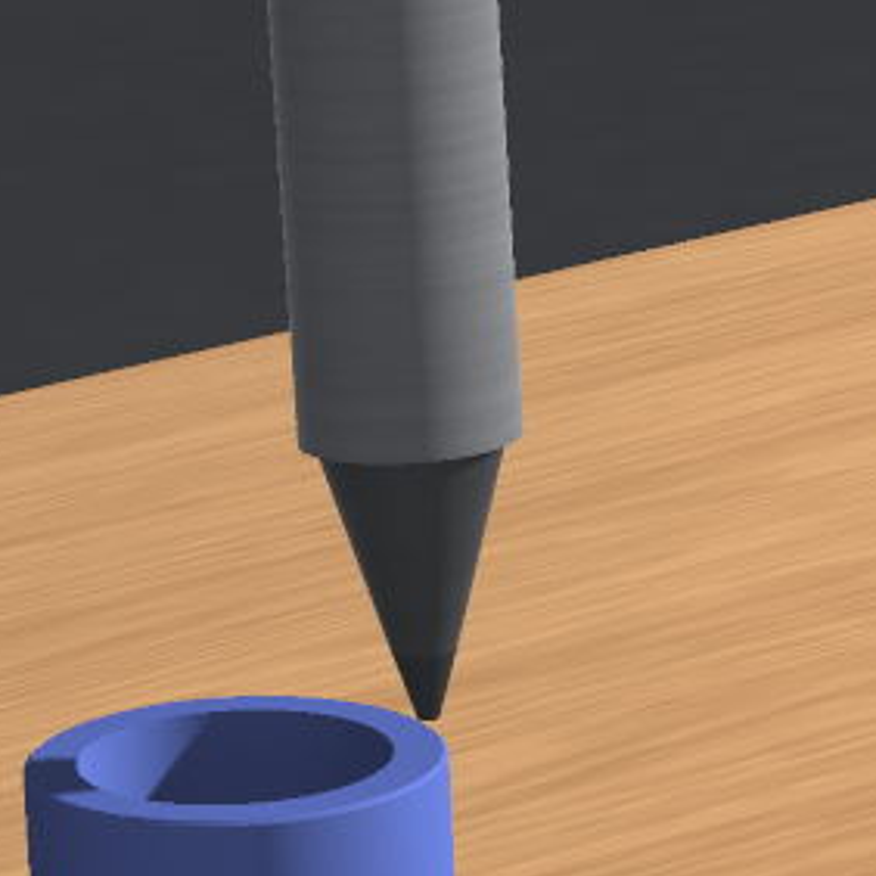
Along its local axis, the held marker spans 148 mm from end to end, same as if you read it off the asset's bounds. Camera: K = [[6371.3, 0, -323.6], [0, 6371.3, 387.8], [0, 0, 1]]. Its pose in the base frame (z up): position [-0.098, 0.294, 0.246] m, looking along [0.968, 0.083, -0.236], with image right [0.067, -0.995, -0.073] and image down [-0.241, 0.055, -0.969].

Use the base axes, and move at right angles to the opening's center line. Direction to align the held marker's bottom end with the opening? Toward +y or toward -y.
+y

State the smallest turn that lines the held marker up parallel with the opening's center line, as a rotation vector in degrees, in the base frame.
[1, -2, 0]

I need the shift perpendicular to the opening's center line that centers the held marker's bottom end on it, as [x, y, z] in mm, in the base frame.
[0.0, 15.8, 0.0]

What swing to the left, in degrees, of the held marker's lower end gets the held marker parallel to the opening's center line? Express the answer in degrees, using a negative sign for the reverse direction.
1

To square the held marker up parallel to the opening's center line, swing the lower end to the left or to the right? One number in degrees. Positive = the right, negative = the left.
-1

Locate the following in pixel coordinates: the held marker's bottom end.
(428, 718)

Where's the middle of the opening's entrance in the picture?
(234, 756)

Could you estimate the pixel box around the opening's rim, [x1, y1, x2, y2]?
[77, 709, 393, 805]

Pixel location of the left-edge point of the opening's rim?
(76, 763)

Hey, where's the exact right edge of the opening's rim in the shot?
(394, 749)

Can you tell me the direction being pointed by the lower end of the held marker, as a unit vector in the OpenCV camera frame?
[0.09, 0.98, 0.20]

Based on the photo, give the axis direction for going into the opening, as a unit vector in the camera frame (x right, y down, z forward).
[0.07, 0.97, 0.24]

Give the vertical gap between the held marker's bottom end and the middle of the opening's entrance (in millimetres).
2.4 mm

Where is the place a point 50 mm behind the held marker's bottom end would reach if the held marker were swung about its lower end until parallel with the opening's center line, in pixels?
(400, 114)

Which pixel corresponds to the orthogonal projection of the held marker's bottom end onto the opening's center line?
(233, 727)

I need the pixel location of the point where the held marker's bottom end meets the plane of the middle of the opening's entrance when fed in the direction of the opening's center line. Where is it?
(429, 746)
